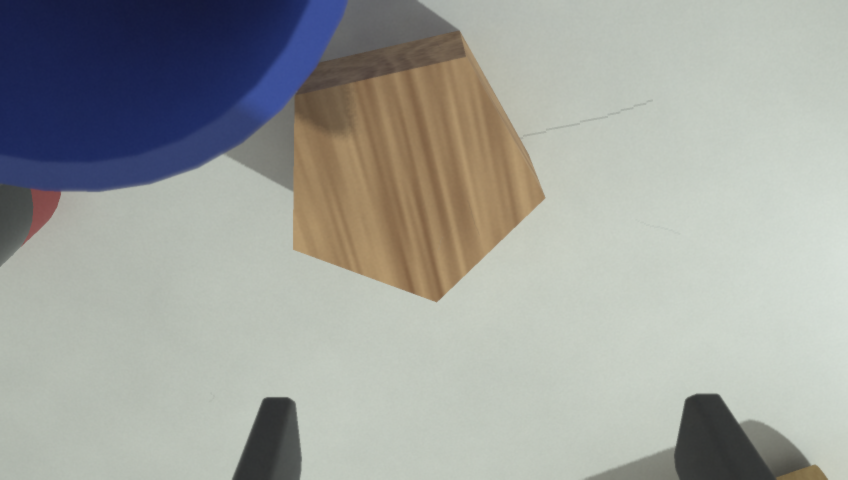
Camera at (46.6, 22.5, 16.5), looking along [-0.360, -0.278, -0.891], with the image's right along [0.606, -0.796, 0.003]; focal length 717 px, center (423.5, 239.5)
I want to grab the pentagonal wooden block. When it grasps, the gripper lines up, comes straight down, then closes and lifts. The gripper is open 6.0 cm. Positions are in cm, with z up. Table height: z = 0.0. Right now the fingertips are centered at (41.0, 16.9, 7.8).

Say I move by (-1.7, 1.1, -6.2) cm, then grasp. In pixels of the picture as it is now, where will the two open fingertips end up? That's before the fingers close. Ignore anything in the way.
(262, 275) and (513, 273)

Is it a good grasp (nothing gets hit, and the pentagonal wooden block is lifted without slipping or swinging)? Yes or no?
No
